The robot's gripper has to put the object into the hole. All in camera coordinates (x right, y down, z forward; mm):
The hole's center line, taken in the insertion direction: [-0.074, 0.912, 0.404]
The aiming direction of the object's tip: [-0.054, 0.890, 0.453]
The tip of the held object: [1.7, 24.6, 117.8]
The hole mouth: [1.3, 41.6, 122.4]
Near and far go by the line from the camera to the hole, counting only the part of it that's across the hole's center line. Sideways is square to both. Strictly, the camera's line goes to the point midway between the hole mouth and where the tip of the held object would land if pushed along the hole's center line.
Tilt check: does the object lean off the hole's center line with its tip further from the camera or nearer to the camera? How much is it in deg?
3 deg further
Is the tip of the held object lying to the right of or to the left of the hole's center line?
Left
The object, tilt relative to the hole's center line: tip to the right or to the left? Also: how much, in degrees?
1 deg right
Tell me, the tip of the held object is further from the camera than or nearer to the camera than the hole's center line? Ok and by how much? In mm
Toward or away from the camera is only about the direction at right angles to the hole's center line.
2.6 mm further
